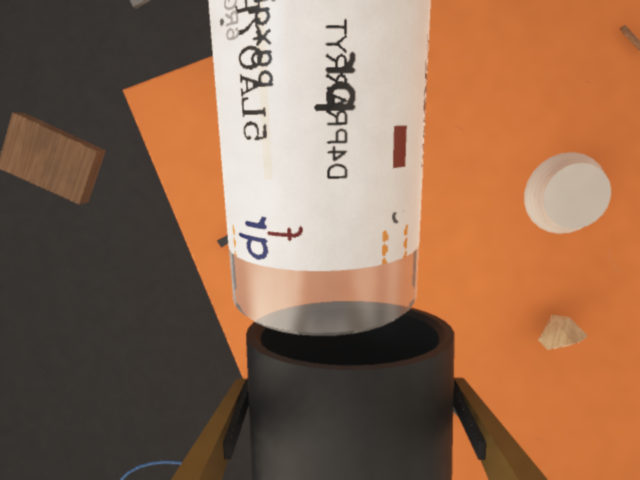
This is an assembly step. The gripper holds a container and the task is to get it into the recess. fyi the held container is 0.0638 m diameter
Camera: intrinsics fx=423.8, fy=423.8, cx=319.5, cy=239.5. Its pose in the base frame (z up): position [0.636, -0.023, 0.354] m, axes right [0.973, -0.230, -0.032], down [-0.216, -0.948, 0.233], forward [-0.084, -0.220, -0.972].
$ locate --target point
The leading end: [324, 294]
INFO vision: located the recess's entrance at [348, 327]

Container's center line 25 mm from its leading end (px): [323, 226]
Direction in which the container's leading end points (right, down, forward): [0.02, 0.96, 0.28]
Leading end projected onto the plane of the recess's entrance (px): [325, 331]

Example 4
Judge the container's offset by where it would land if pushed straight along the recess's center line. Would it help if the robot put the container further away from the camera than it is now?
Yes

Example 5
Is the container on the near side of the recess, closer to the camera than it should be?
Yes

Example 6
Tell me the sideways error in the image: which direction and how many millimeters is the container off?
Left, 8 mm

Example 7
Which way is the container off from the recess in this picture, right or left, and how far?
Left, 8 mm

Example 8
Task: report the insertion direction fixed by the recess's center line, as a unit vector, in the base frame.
[-0.20, -0.97, 0.12]

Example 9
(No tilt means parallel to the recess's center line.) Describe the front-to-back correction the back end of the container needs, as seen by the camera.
Leaning away from the camera

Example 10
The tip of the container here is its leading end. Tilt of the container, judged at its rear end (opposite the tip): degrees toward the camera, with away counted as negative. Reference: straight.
9.2°

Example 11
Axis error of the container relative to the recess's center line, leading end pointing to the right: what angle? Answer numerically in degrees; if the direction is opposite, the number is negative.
-0.4

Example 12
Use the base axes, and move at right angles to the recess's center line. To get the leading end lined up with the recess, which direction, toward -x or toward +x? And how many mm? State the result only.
8 mm +x

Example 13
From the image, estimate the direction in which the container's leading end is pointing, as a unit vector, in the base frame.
[-0.21, -0.98, -0.04]

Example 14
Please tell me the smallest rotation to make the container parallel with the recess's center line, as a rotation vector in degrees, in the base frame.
[-9, 2, 0]
